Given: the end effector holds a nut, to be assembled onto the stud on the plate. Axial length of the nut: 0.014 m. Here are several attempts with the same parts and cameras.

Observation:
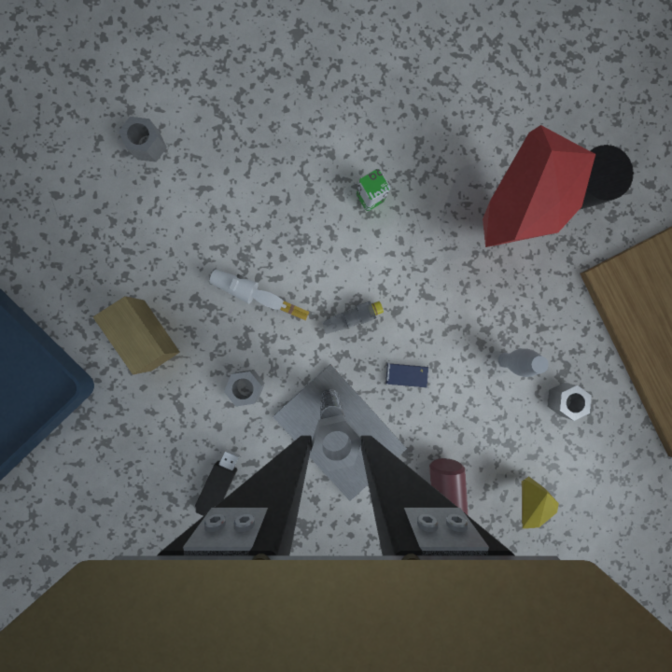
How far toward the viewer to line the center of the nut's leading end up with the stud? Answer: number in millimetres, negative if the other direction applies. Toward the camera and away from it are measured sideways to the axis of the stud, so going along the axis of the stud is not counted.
10.5
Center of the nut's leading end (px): (334, 437)
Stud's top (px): (332, 418)
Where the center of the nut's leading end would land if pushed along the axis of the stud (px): (334, 435)

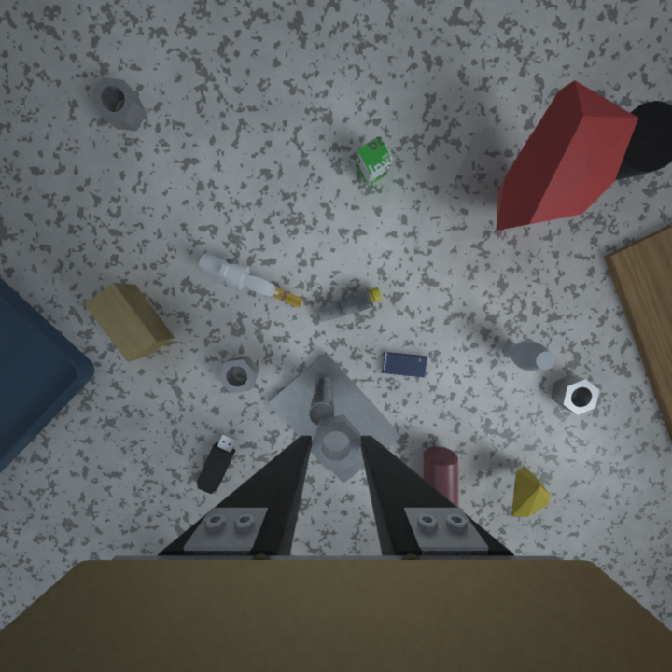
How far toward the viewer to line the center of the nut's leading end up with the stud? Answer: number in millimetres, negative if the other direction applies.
12.4
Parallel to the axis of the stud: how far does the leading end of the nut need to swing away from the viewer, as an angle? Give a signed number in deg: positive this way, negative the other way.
-7
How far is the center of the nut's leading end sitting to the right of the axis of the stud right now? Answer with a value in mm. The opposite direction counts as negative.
9.7
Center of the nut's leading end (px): (336, 437)
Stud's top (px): (321, 414)
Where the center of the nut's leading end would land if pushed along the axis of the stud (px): (336, 434)

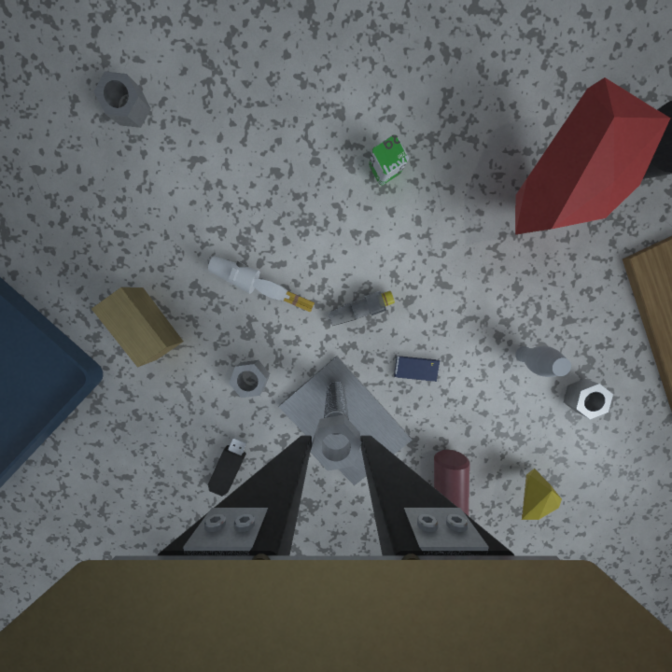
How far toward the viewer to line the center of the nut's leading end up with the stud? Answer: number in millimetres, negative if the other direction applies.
7.7
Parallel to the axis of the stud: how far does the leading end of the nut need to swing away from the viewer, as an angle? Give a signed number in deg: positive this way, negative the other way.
-3
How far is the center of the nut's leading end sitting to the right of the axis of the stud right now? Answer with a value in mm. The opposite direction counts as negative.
-0.2
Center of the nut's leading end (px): (336, 436)
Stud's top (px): (336, 423)
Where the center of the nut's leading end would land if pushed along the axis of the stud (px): (336, 435)

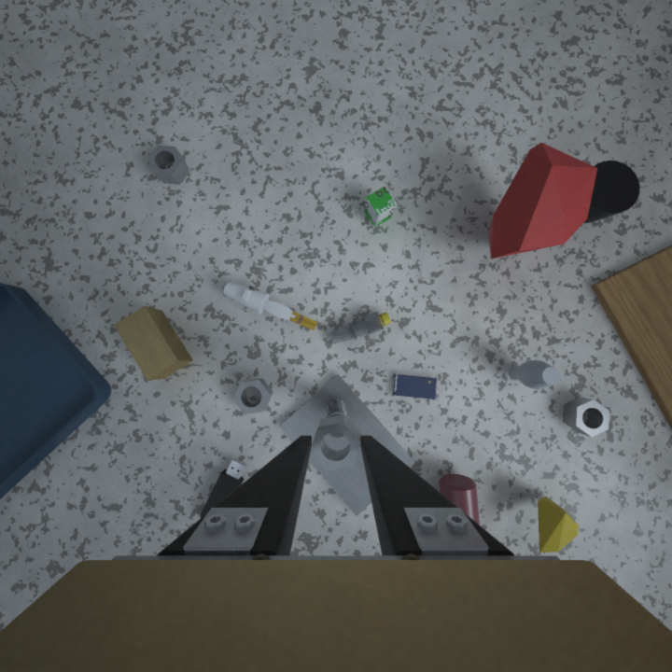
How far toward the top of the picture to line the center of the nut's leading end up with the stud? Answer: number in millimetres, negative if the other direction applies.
6.1
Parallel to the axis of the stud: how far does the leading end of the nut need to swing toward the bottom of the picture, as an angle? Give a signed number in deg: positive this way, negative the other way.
7
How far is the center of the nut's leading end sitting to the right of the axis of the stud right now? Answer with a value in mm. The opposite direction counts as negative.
-0.5
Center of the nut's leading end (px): (337, 436)
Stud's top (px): (337, 425)
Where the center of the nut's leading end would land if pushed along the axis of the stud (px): (337, 435)

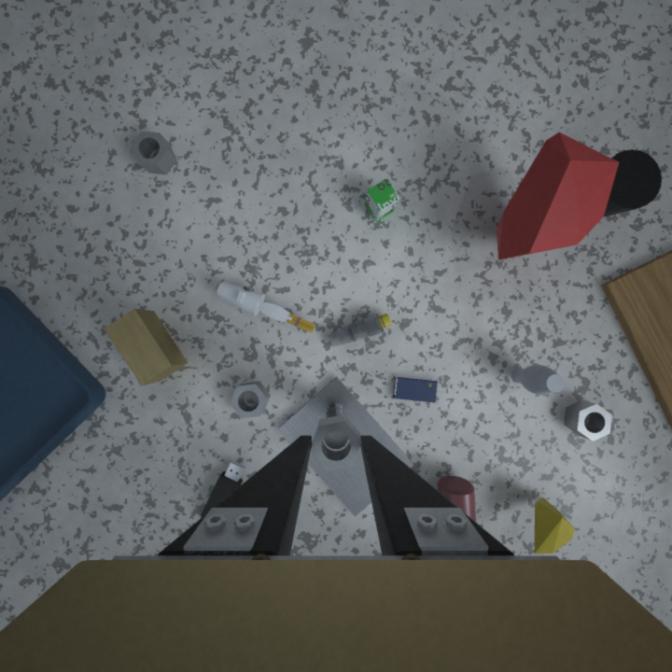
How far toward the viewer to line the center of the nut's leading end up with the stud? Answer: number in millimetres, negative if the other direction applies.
0.0
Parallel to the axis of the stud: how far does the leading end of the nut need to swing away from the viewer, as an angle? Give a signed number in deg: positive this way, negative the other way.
0
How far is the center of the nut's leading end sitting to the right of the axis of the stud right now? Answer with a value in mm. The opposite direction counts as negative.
0.0
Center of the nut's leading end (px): (336, 437)
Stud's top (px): (336, 437)
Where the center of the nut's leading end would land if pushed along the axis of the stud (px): (336, 437)

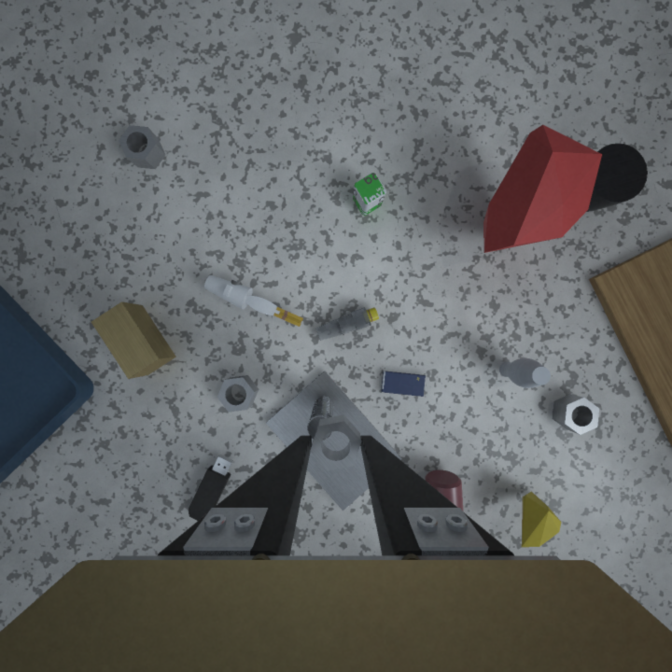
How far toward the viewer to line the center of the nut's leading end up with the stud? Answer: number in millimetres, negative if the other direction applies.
4.4
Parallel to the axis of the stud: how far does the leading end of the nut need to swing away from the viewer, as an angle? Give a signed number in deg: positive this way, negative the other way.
0
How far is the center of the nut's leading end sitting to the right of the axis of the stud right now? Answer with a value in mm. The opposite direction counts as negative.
10.4
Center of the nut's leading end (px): (336, 437)
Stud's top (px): (319, 428)
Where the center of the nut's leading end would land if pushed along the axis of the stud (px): (336, 437)

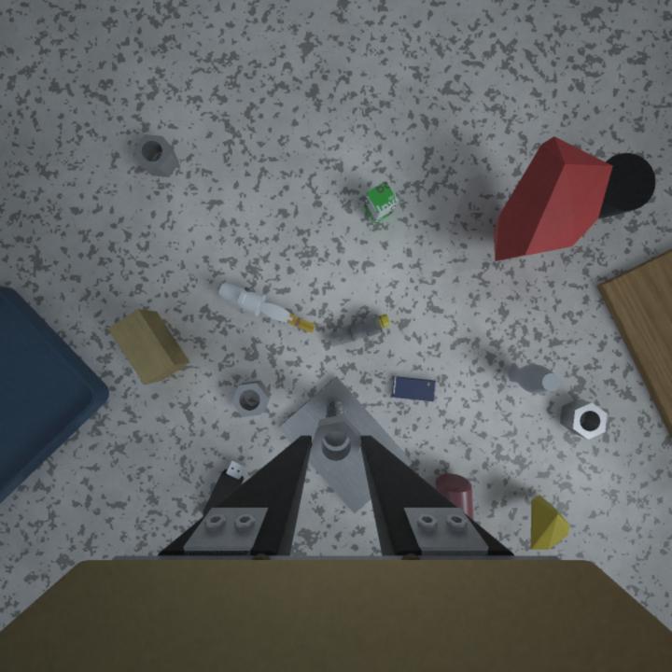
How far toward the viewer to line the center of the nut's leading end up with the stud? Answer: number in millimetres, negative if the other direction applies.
0.0
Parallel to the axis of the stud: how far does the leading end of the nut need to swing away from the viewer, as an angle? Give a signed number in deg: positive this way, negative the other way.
0
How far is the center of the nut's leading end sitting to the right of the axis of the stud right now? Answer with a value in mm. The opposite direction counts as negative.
0.2
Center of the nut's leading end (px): (336, 437)
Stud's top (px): (335, 434)
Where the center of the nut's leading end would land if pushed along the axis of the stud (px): (336, 435)

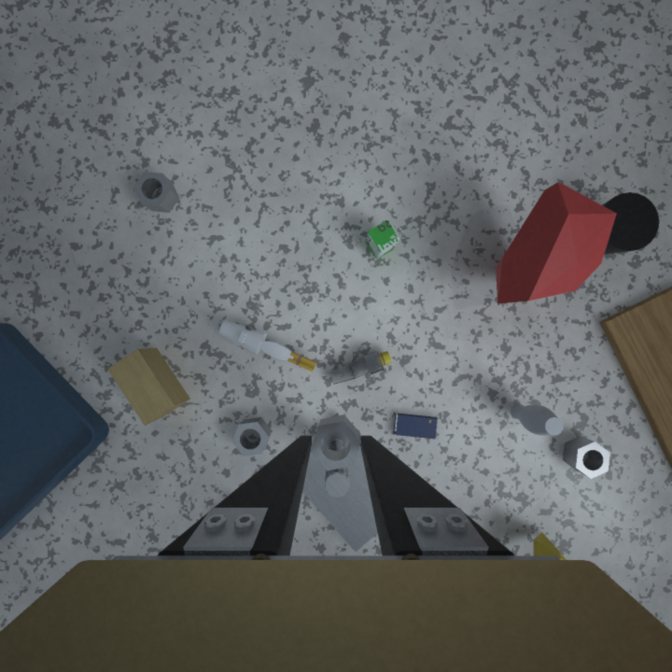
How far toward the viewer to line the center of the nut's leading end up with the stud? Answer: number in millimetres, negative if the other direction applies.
-30.6
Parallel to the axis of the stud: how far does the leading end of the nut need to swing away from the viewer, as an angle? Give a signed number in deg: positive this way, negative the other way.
0
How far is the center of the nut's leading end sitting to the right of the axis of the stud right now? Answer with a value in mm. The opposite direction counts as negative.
-0.1
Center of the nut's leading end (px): (336, 437)
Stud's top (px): (337, 485)
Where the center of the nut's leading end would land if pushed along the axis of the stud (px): (336, 435)
